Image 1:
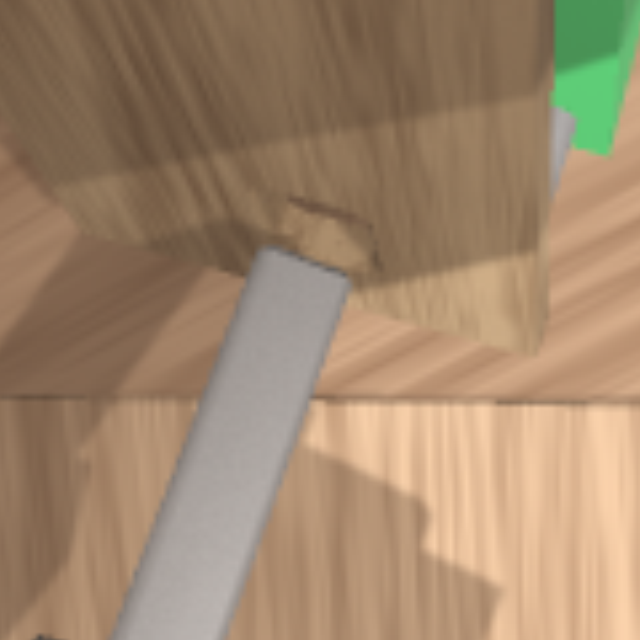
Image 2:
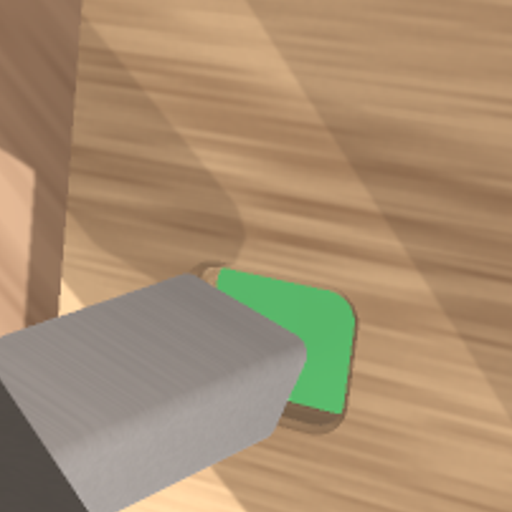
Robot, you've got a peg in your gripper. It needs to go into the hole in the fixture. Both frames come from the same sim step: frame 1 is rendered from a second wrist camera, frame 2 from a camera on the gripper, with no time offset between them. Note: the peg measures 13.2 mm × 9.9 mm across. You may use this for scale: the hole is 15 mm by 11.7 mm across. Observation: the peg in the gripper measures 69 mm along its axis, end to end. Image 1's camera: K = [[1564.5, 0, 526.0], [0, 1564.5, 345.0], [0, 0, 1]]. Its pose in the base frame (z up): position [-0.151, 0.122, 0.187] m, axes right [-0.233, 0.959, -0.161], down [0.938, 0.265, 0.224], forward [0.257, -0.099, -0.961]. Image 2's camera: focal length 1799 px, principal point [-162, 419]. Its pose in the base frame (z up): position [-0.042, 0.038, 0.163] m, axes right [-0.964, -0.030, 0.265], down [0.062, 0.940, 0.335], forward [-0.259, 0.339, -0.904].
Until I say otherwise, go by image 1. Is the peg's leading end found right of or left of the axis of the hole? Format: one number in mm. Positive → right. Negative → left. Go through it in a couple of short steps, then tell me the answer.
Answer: Tip at [300, 274], hole at [316, 232]
Gap along the axis ≈ 4.6 mm
Pushed straight in, it lands at [315, 234]
Its miss has a component of 0.7 px left
Scale that way ≈ 9.83 px/mm
Offset = 0.7 / 9.83 = 0.1 mm
Answer: -0.1
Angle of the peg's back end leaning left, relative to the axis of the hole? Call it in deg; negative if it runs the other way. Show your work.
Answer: Tip at [300, 274]
30 mm back along its center line: [198, 552]
If it were straight, that would be at [198, 552]
The difference has a component of 0.0 px right
At about 10.53 px/mm, that's 0.0 / 10.53 = 0.0 mm
Its back end leans asin(0.0 / 30) = 0° that way
Answer: 0
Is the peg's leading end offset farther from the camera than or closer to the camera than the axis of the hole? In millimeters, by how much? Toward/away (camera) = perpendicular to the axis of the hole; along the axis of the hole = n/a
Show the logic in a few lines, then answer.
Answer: Image 1: tip at [300, 274], hole at [316, 232]
Image 2: tip at [228, 353], hole at [262, 347]
Let g be the gap along the axis, d the offset away from image 1's camera, and s the offset to the right in image 1
s ≈ -0.1 mm
In image 1 it looks 4.6 mm out along the axis: 0.94 g + 0.34 d = 4.6
In image 2 it looks -0.6 mm across the axis (down is positive): -0.75 d + 0.66 s = -0.6
Solving: g = 4.6 mm, d = 0.7 mm
Answer: 0.7 mm farther
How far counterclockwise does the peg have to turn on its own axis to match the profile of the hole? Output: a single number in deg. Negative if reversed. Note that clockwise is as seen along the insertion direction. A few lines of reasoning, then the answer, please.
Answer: Across its tip, its midline runs from [263, 259] to [337, 288]
Matched to the hole, that would run from [263, 264] to [338, 284]
So it's rolled about 17° clockwise
Answer: 17
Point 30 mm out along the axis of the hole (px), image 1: [215, 506]
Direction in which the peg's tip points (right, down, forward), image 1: [0.28, -0.91, 0.32]
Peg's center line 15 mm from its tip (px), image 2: [129, 394]
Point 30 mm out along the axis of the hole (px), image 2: [59, 433]
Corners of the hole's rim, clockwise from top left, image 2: [191, 263], [354, 298], [336, 434], [178, 391]
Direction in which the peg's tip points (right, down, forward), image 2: [0.66, -0.24, 0.72]
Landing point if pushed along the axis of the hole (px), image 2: [255, 342]
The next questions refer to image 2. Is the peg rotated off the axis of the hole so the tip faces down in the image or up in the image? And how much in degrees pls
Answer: 0°
